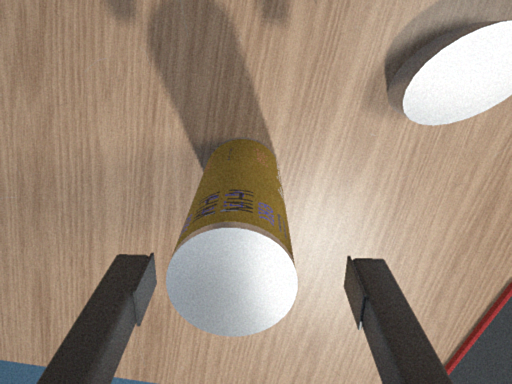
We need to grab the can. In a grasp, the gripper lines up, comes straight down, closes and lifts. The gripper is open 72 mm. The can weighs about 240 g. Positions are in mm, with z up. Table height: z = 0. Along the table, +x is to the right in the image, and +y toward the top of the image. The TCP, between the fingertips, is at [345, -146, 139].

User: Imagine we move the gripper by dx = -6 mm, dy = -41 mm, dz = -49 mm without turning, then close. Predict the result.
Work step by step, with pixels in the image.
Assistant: Open fingertips: [174, 280] and [307, 282]
Their height above the table: 90 mm
Way in: clear.
The fingers overlap it by 44 mm from their tips.
They meet a corner or a slope.
That's too steep for friction to hold.
Answer: It slips out as the fingers close.

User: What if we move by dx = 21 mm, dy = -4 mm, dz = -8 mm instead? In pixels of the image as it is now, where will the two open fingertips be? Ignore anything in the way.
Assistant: [212, 266] and [391, 269]

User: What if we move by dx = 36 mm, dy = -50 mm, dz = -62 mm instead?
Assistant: [253, 280] and [377, 282]
